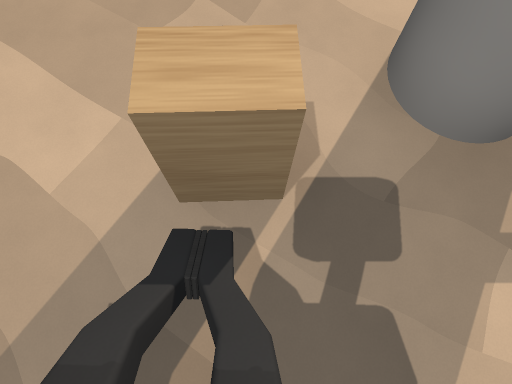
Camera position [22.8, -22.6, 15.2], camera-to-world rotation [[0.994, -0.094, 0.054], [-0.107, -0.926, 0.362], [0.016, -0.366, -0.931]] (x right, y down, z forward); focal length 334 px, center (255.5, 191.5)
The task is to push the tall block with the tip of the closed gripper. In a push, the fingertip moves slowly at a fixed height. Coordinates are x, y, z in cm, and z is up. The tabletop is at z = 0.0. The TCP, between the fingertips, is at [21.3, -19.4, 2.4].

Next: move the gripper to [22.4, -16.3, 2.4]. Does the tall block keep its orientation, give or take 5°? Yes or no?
Yes
